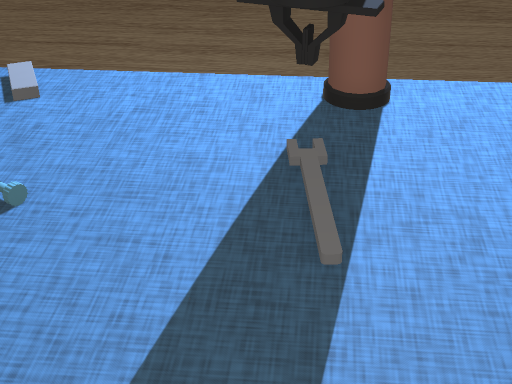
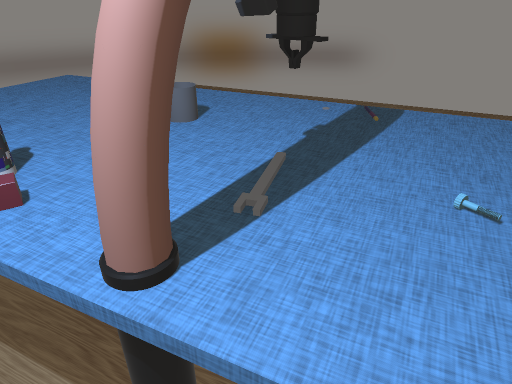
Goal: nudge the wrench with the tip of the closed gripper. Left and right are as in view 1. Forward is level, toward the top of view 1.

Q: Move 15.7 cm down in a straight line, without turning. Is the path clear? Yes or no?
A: Yes
